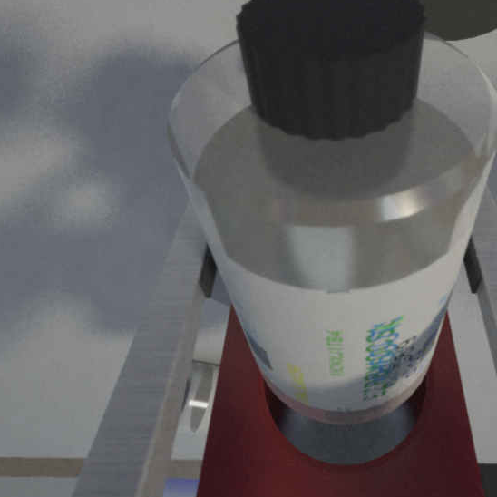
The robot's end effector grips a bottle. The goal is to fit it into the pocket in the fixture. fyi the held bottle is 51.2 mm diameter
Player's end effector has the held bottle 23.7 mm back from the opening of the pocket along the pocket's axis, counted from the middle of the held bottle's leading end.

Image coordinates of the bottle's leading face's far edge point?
[340, 256]

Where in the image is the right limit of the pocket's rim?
[426, 362]

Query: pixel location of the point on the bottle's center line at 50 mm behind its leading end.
[338, 217]

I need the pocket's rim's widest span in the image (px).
172 px

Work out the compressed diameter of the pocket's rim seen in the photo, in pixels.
164 px

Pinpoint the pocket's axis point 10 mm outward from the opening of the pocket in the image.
[344, 353]

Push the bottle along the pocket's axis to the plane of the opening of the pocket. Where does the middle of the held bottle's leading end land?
[344, 358]

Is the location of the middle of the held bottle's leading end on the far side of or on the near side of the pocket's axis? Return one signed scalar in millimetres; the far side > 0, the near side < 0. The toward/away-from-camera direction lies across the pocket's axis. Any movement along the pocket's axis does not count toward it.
2.3

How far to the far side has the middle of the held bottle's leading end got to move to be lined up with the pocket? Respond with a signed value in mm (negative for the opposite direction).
-2.3
